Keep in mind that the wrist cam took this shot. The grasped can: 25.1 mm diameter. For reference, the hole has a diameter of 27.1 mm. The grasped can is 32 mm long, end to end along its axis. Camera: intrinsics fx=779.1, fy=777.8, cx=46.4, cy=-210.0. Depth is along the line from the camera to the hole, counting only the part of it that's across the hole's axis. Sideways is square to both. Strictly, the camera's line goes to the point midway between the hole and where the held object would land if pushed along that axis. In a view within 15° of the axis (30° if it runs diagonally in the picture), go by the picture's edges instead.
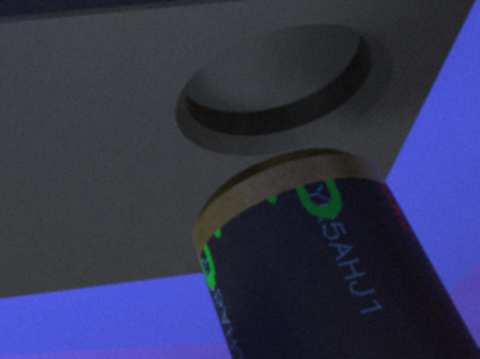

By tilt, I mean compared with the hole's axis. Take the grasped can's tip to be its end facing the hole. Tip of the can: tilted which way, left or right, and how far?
4° to the left
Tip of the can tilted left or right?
Left
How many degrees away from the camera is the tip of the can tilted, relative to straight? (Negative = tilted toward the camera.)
-2°
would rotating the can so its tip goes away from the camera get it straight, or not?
yes
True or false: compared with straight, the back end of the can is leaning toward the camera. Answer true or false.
false
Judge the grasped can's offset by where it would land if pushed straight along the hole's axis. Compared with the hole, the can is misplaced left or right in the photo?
Left
